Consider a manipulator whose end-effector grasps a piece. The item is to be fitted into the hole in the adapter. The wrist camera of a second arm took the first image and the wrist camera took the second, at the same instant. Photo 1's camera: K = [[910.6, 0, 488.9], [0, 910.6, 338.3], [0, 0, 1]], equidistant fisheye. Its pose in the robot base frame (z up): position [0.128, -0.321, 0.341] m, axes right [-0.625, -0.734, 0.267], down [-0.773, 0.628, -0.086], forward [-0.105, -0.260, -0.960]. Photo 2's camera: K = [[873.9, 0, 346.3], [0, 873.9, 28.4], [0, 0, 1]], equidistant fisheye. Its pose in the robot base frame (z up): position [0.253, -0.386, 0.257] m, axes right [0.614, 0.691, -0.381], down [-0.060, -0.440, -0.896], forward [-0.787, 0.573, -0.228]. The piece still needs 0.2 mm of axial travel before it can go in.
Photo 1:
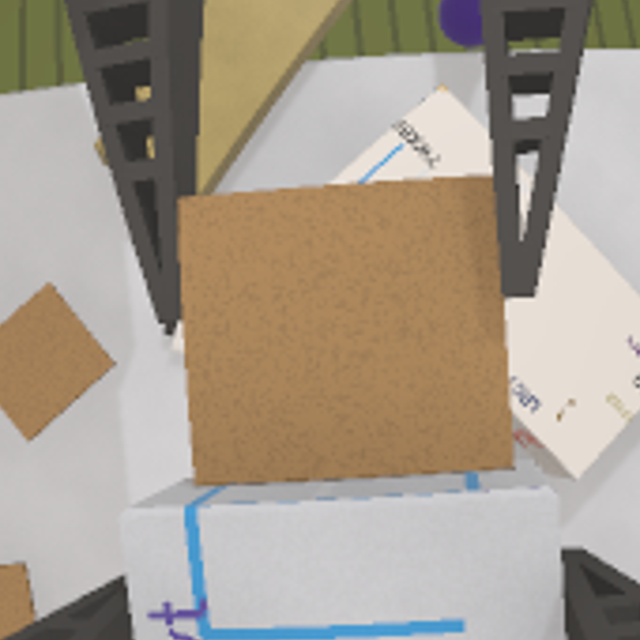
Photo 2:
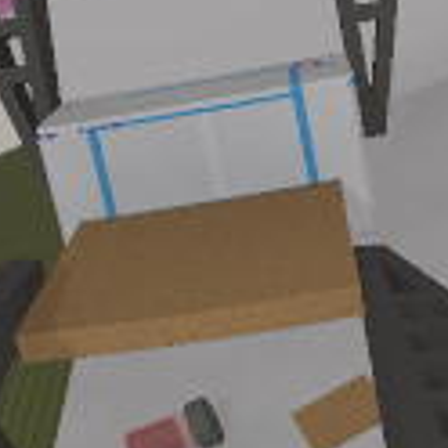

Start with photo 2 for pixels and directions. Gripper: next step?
It's lined up and straight, so push it straight in.
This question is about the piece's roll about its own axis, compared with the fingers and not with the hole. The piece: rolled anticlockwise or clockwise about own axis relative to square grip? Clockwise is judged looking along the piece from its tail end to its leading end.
Anticlockwise
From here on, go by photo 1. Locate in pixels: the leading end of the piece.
[353, 476]
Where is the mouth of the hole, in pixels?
[353, 477]
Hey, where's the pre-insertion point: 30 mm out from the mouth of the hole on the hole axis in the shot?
[339, 285]
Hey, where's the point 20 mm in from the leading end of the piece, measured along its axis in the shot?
[344, 348]
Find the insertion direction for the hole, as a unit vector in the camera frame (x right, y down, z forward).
[0.06, 1.00, 0.00]
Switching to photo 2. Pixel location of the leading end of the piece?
[209, 215]
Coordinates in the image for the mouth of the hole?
[209, 214]
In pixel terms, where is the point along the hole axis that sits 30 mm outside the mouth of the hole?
[194, 281]
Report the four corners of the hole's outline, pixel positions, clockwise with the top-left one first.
[77, 221], [340, 178], [344, 203], [84, 245]
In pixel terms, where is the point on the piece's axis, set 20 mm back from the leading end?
[200, 257]
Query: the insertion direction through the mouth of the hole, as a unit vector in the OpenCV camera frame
[-0.07, -0.15, 0.99]
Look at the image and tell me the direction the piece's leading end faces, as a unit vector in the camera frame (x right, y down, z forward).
[-0.07, -0.15, 0.99]
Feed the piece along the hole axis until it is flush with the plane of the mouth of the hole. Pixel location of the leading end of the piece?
[209, 214]
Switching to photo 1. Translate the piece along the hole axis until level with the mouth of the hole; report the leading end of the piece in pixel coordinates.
[353, 477]
